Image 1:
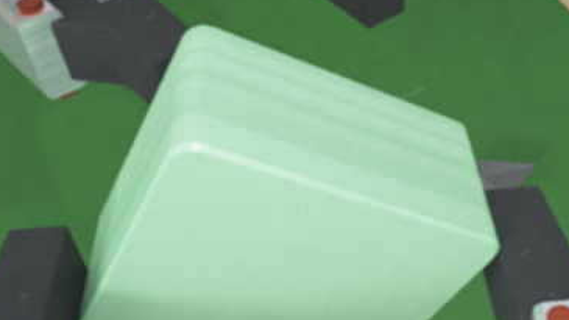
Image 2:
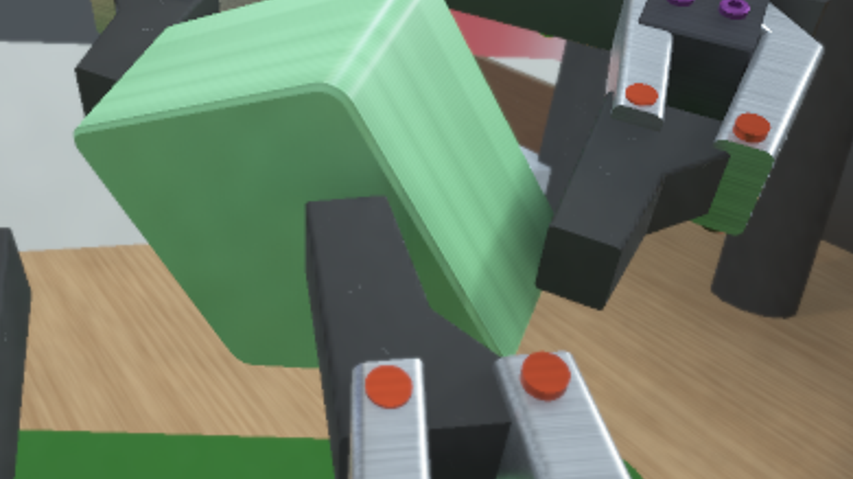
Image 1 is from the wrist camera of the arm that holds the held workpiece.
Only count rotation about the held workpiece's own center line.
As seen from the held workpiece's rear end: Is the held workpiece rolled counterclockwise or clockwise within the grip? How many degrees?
31° clockwise
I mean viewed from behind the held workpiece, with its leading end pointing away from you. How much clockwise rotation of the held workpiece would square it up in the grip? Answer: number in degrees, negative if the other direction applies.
-31
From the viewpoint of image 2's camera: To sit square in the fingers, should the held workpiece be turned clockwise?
yes
